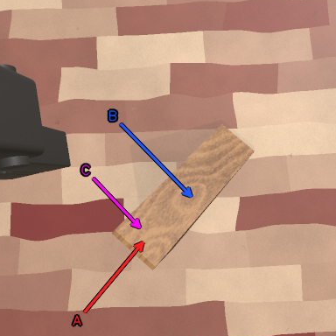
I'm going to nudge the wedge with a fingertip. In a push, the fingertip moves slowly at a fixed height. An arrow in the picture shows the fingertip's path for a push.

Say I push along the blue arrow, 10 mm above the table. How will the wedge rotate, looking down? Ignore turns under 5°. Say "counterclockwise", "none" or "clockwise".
clockwise
